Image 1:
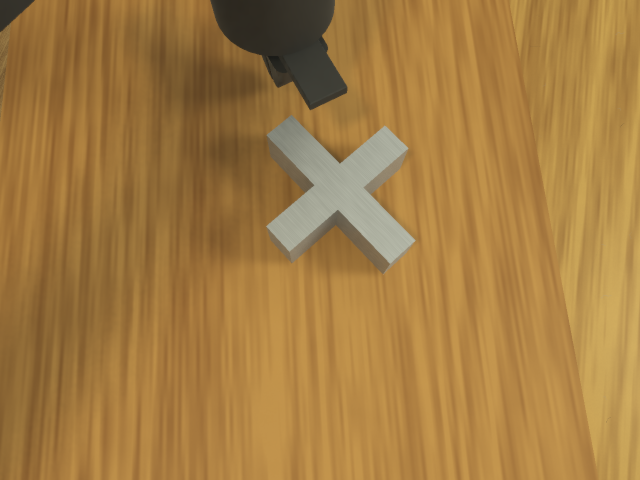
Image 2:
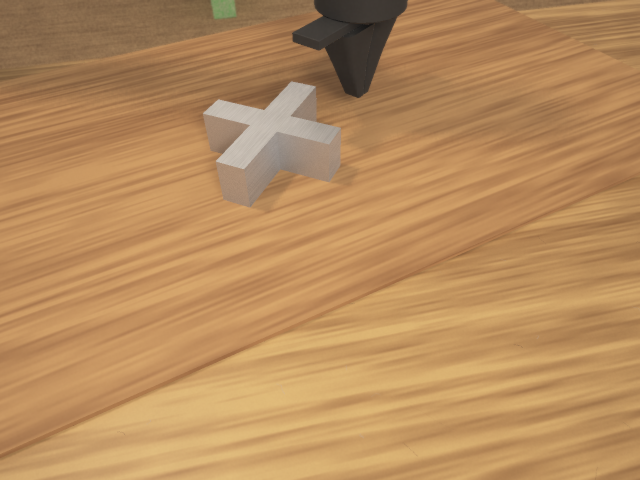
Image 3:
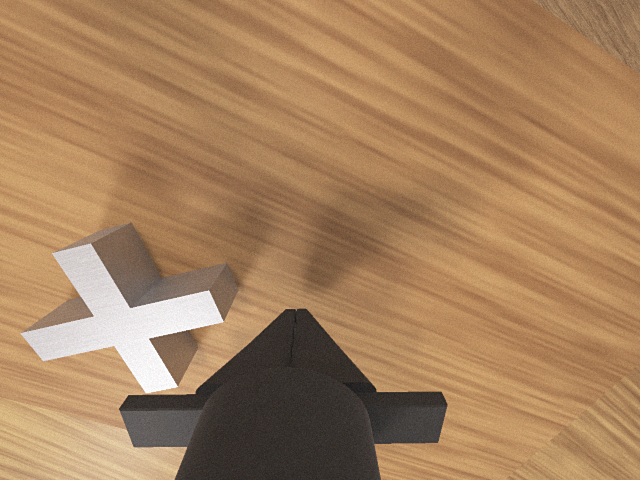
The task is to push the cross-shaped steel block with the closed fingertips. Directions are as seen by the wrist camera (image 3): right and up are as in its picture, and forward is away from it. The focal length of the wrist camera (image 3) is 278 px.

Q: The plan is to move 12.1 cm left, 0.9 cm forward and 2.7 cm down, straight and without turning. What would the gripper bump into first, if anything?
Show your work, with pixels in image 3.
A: Path of the gripper's tip: (296, 317) to (87, 360)
Height above the table: 1.1 cm to 1.1 cm
After 5.4 cm, a finger hits the cross-shaped steel block at (166, 368).
Answer: The cross-shaped steel block

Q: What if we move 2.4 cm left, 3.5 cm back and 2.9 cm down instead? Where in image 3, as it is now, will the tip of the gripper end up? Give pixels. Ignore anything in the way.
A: (232, 408)

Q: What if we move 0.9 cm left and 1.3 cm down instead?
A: (280, 341)

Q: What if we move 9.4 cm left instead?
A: (124, 317)

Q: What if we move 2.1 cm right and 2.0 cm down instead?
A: (335, 353)

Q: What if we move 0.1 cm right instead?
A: (299, 317)
